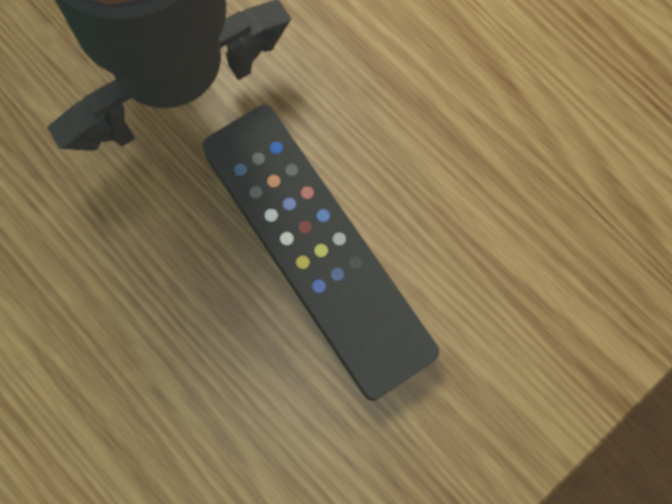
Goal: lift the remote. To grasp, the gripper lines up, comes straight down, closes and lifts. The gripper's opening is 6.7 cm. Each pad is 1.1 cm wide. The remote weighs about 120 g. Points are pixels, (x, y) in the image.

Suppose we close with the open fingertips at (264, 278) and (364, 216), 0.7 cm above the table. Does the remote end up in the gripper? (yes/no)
yes
